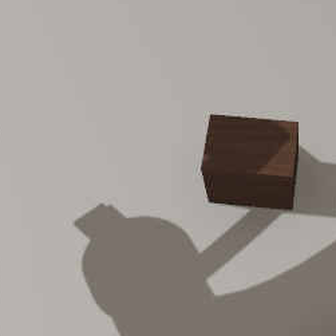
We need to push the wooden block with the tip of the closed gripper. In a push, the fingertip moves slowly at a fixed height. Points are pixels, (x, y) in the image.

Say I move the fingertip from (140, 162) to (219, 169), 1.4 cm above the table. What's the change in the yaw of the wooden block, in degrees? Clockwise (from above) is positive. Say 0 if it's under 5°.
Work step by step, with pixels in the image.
In the image, it goes mostly right.
The center of mass is at (252, 163). Projected to the push's height, it's at (253, 171).
The push's line passes through the center of mass.
Pushing right, through the center of mass, slides it with almost no turn.
Answer: 0
